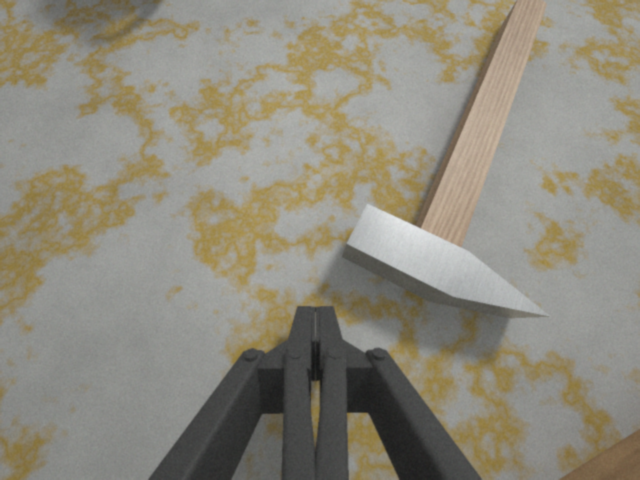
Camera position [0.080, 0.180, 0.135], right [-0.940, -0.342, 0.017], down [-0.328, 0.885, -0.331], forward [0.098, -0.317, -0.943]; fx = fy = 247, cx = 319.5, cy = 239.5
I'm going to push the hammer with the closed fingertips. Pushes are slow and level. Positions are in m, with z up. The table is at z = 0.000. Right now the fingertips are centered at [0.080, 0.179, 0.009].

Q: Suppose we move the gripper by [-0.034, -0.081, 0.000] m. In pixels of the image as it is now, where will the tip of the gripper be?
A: [420, 205]

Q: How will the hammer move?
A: It slides, and turns clockwise by about 35° (seen from above).
